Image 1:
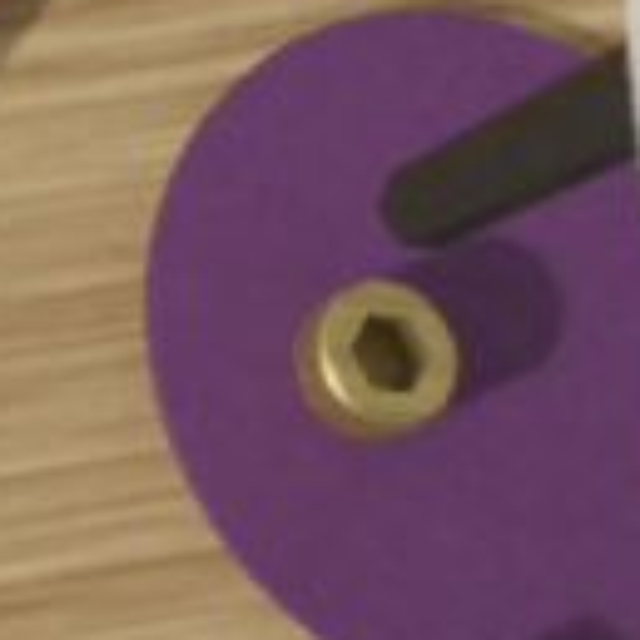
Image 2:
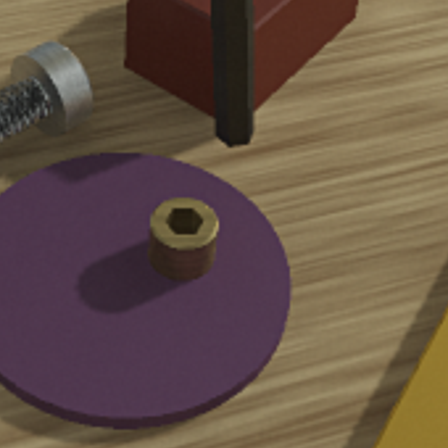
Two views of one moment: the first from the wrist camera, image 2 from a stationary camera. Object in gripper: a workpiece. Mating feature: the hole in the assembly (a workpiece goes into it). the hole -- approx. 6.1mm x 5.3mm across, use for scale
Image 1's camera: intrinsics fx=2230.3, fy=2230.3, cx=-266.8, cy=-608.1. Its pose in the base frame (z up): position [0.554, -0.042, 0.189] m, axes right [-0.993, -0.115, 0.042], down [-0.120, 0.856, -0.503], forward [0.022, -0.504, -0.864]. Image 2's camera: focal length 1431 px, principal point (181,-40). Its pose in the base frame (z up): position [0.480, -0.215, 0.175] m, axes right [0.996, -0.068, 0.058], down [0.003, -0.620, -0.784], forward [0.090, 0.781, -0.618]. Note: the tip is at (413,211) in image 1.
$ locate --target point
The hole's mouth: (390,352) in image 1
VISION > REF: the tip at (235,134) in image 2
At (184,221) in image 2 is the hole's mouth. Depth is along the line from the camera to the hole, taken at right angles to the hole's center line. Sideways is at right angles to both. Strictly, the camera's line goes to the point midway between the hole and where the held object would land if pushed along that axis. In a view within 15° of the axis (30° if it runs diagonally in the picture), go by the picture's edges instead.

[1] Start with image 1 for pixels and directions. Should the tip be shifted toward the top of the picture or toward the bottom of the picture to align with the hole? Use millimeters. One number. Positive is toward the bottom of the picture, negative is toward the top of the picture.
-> 7.3
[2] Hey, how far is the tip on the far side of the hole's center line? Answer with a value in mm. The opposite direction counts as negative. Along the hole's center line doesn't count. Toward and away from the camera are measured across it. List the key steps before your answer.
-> Image 1: tip at (413,211), hole at (390,352)
Image 2: tip at (235,134), hole at (184,221)
Let g be the gap along the axis, d the offset away from image 1's camera, and s the offset downward in image 1
s ≈ -7.3 mm
In image 1 it looks 5.6 mm out along the axis: 0.32 g + 0.94 d + 0.06 s = 5.6
In image 2 it looks 12.4 mm out along the axis: 0.66 g - 0.47 d + 0.58 s = 12.4
Solving: g = 24.0 mm, d = -1.7 mm
=> -1.7
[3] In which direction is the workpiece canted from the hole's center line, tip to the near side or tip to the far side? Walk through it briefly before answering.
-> If it were straight, the workpiece would be seen about 21° from end-on
It's seen about 27° from end-on
Its back end leans 27 - 21 = 6° to the far side, so its tip points to the near side
=> near side
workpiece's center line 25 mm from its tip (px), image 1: (589,121)
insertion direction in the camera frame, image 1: [-0.04, 0.50, 0.86]
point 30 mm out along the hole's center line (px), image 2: (197,75)
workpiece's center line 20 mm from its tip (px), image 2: (232,29)
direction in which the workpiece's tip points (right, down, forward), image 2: [0.04, 0.76, 0.65]
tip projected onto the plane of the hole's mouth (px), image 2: (222,247)
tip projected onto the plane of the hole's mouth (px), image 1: (318,269)
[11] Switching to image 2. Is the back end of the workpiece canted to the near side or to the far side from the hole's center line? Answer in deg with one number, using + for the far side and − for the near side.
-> -3
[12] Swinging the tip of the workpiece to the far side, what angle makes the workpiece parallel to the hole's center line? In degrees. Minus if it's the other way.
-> -3
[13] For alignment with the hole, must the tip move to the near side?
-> no
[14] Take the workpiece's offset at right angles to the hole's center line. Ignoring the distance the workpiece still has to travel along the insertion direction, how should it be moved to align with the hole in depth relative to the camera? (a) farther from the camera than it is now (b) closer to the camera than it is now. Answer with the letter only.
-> a
